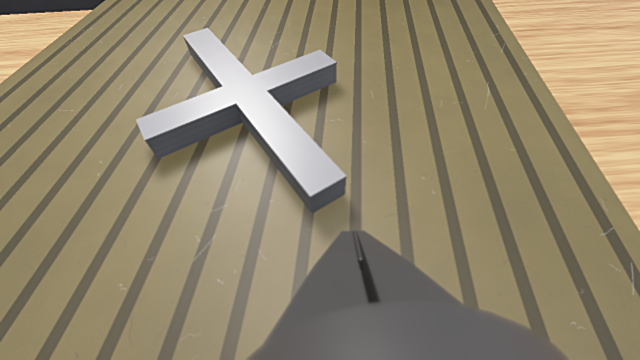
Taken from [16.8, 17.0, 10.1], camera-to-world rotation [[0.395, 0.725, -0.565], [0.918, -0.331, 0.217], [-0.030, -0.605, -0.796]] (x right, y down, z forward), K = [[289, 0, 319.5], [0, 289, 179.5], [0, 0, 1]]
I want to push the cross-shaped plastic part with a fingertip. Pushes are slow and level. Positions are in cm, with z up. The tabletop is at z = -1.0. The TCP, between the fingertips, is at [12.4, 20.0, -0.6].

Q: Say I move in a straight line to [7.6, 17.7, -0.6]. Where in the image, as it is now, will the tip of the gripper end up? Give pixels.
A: [264, 169]

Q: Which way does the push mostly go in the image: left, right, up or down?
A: left

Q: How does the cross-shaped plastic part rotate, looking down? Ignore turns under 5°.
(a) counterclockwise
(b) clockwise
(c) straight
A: b

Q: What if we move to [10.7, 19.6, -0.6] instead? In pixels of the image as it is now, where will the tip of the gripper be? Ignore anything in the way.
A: [326, 206]

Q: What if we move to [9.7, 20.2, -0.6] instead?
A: [329, 184]

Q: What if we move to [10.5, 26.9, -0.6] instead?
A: [460, 150]
